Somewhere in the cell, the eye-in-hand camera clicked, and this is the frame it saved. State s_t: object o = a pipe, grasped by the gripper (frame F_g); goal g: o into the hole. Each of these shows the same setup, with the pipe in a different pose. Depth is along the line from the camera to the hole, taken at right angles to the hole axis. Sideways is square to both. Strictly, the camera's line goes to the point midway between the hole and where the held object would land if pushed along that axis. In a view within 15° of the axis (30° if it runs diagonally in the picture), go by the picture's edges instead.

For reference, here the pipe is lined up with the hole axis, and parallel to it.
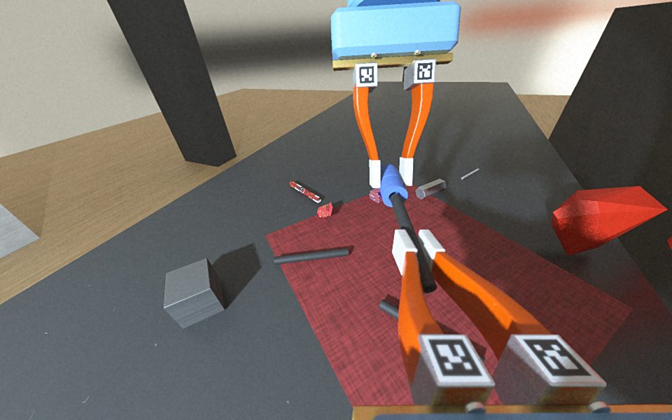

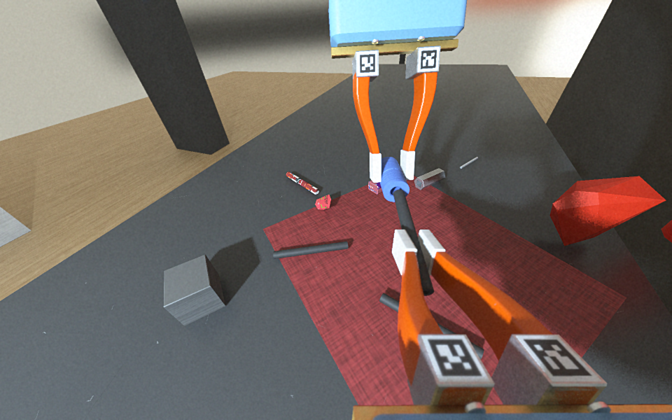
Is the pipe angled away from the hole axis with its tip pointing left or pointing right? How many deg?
Right, 4°

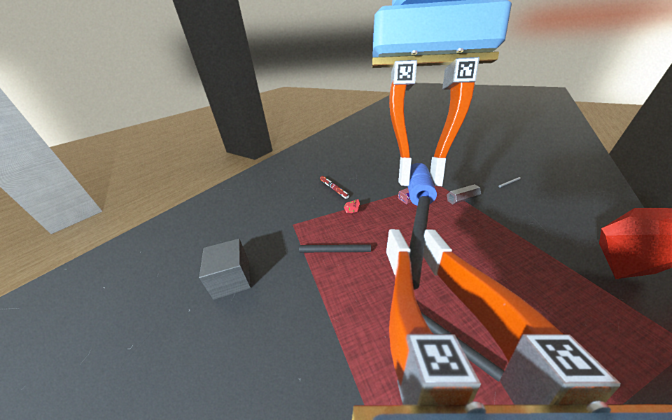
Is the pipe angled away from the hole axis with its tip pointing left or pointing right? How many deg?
Right, 12°

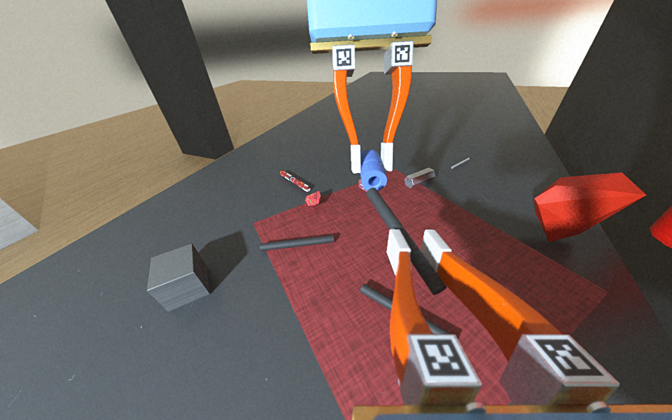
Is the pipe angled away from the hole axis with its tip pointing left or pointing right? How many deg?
Left, 17°
